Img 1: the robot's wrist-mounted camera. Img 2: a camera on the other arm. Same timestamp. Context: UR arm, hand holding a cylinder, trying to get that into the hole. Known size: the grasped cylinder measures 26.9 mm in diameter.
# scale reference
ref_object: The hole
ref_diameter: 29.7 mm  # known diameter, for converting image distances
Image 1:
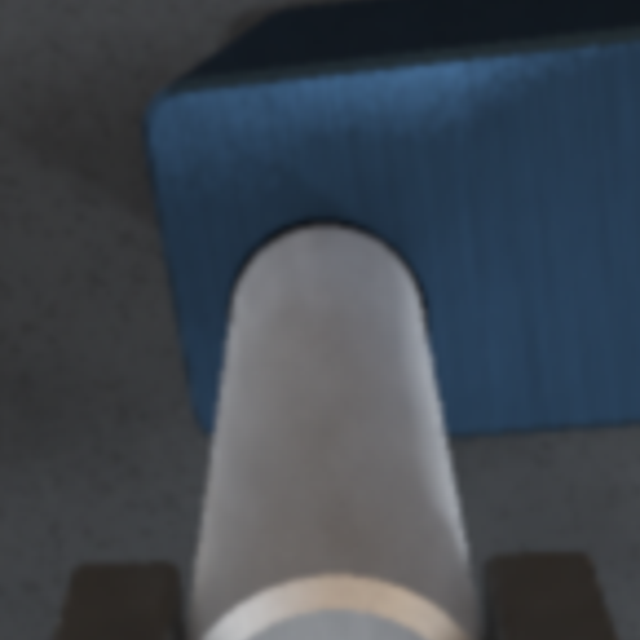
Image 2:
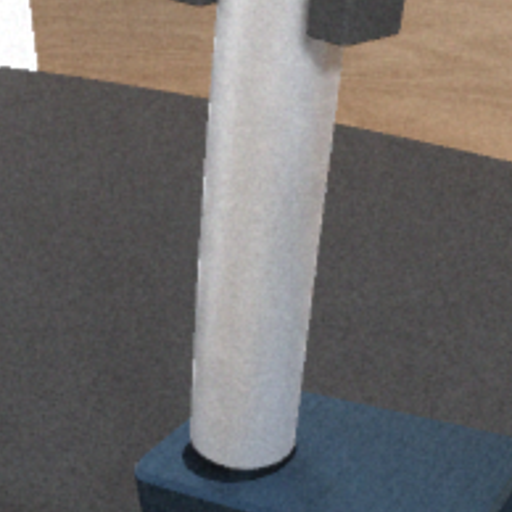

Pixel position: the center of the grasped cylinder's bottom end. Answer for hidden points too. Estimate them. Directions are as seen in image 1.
(326, 316)
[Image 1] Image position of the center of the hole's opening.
(327, 319)
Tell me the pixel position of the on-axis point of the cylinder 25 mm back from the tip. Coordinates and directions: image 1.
(327, 369)
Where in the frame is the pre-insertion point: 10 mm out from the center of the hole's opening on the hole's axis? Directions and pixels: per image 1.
(314, 339)
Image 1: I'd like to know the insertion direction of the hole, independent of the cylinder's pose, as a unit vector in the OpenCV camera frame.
[0.17, -0.41, 0.89]
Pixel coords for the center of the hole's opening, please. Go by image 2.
(239, 450)
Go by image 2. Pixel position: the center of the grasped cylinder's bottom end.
(241, 440)
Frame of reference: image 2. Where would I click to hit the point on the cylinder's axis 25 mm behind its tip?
(248, 359)
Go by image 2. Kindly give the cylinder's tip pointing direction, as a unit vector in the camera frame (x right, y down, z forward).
[-0.13, 0.81, 0.57]
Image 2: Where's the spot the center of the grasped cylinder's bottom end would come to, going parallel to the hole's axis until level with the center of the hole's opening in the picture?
(242, 448)
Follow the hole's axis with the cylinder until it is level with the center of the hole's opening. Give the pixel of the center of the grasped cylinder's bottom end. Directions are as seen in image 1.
(329, 311)
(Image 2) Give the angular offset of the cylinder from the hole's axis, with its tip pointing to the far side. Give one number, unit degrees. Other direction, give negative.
7
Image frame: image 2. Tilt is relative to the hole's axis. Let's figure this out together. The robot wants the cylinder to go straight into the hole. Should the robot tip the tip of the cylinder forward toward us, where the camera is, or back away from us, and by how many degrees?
Forward toward us, 7 degrees.
